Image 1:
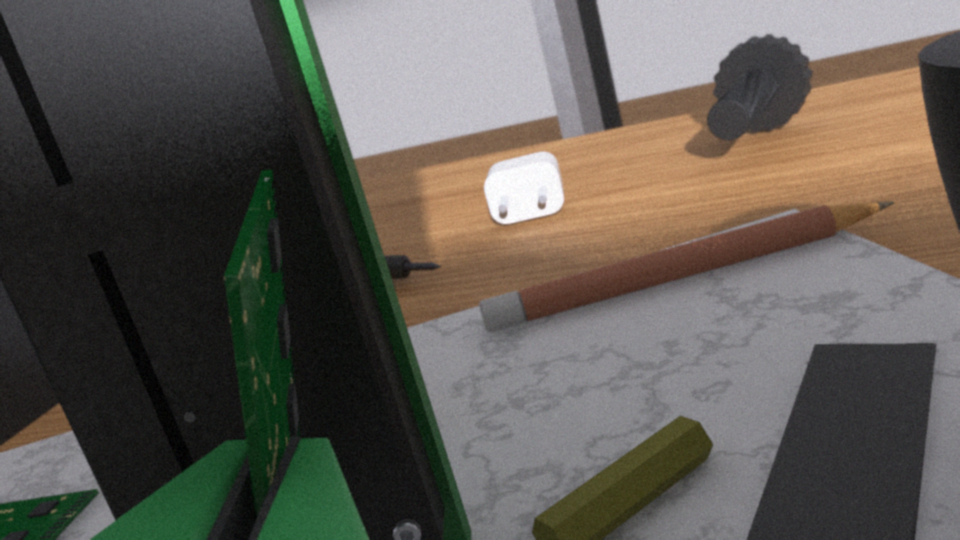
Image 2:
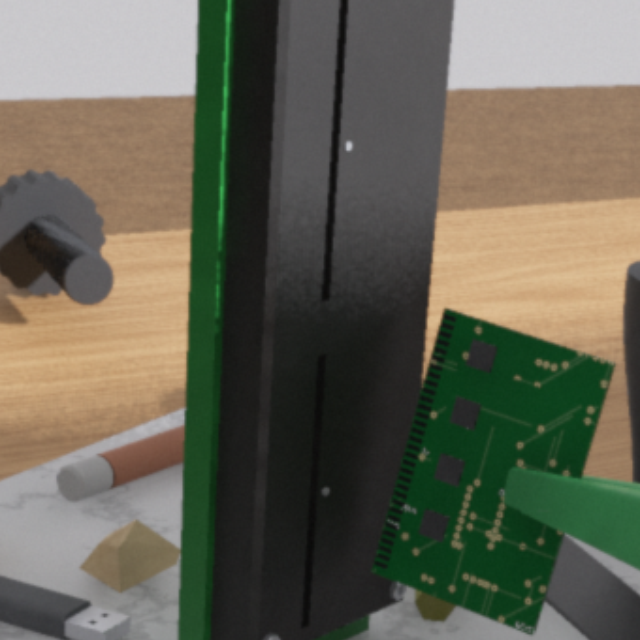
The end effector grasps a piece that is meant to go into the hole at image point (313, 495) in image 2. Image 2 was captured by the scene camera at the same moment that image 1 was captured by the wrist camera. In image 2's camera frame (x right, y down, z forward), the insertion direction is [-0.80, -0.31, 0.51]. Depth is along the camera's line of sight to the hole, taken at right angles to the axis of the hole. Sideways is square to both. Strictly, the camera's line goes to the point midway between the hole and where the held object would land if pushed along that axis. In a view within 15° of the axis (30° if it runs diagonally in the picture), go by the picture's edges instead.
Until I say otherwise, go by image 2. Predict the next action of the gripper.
Tilt the piece's tail end 8° to the near side, pivoting on its leading end. Roll it 14° counterclockwise, as seen from its tail end. Shift the piece 19 mm toward the bottom of the picture and 22 mm to the near side. Then push it straight in.
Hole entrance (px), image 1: (168, 421)
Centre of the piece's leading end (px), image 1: (287, 358)
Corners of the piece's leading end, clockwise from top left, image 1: (262, 177), (273, 177), (309, 511), (300, 512)
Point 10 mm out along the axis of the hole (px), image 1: (148, 450)
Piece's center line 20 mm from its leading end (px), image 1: (279, 419)
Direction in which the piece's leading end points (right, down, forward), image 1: [-0.14, -0.36, 0.92]
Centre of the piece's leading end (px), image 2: (408, 441)
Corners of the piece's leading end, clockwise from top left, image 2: (442, 312), (445, 312), (375, 566), (372, 567)
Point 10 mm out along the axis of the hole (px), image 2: (346, 507)
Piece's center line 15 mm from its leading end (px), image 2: (461, 461)
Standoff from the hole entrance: 6 mm
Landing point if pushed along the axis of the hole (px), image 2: (388, 435)
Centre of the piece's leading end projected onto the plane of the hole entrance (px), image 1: (294, 344)
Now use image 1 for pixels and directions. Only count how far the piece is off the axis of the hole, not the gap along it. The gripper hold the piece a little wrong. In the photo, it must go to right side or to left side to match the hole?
Left side
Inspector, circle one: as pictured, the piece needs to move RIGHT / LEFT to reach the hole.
Left
